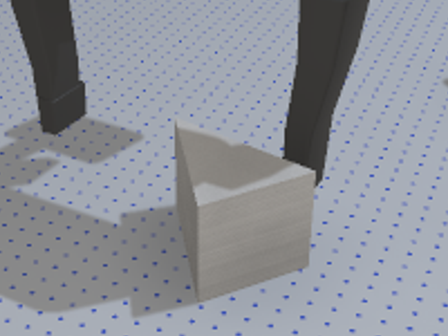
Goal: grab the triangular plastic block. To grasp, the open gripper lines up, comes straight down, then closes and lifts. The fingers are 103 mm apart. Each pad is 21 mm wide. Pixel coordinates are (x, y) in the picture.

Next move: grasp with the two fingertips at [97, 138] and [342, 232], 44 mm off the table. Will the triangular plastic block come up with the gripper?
No.
